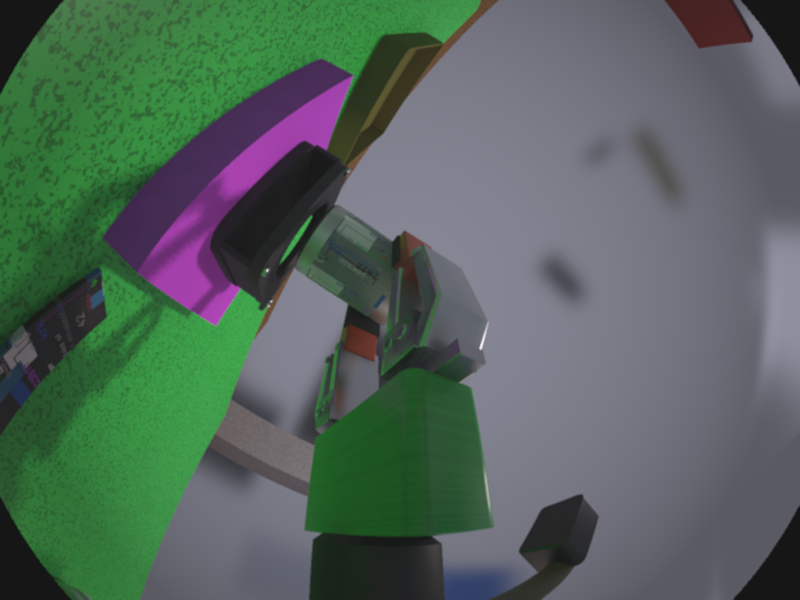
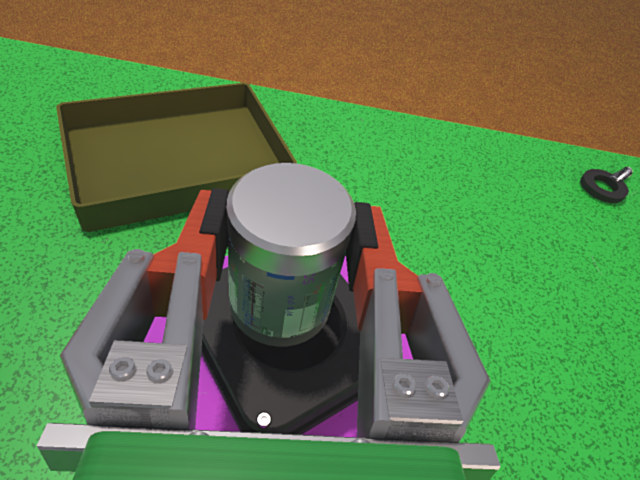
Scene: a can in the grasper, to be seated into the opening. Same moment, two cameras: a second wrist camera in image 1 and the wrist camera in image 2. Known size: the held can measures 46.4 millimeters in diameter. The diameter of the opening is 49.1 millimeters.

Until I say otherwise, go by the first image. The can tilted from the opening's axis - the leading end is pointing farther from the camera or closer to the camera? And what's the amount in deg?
0.0°
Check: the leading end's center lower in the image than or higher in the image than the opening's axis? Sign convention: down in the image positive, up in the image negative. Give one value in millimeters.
-8
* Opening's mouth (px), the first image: [301, 242]
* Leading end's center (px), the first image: [314, 235]
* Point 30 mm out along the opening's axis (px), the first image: [342, 269]
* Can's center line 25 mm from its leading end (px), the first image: [348, 258]
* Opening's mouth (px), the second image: [290, 319]
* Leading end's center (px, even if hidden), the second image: [280, 303]
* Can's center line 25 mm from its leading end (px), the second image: [284, 271]
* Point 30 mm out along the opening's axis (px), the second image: [297, 281]
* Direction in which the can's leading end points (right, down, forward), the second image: [-0.13, 0.64, 0.75]
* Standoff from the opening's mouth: 4 mm
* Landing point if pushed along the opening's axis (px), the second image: [279, 308]
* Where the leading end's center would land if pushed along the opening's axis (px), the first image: [309, 231]
